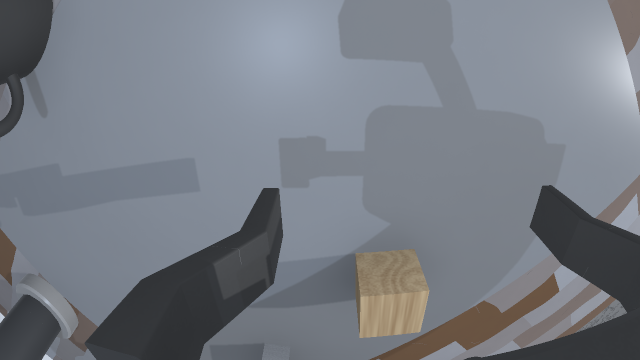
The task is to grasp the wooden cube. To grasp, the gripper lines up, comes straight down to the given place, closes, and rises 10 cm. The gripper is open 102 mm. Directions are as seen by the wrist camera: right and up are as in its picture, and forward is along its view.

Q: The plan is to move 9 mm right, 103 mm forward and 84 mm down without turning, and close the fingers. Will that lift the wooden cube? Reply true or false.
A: true
